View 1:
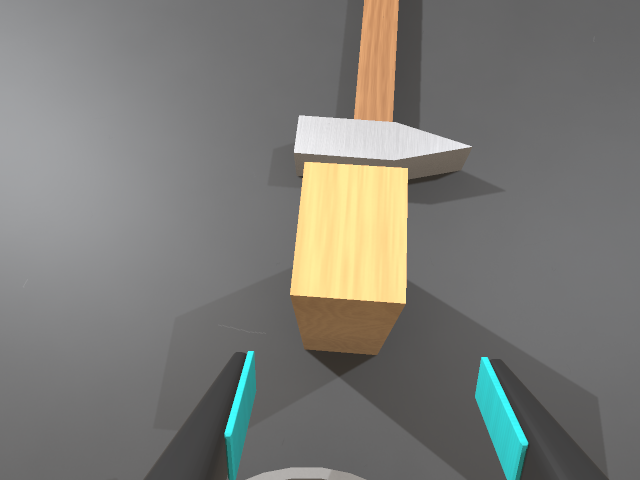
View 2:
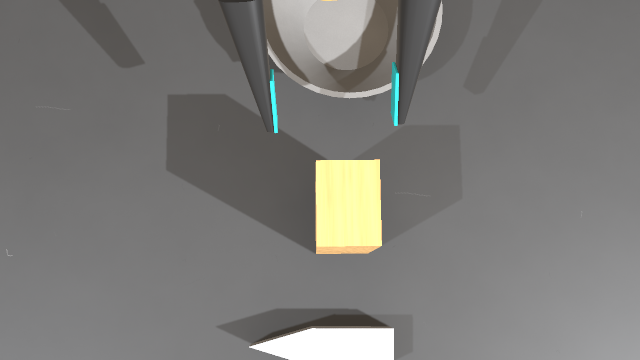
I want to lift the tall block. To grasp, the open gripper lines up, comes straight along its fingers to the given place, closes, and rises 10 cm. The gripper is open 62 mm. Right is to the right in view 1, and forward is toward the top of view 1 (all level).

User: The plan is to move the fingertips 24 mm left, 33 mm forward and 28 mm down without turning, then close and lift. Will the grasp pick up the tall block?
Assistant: No

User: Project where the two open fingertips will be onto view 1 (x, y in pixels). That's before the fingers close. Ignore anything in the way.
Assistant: (205, 288) and (376, 291)

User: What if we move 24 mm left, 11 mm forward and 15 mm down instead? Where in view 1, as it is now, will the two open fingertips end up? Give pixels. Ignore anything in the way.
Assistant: (187, 340) and (382, 345)

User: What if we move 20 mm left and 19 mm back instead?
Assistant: (178, 442) and (411, 449)

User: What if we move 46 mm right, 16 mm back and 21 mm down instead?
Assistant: (412, 431) and (617, 437)

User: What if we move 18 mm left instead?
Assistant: (193, 370) and (413, 376)

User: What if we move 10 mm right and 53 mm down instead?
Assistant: (300, 389) and (464, 393)

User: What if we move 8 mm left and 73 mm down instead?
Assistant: (260, 393) and (408, 398)
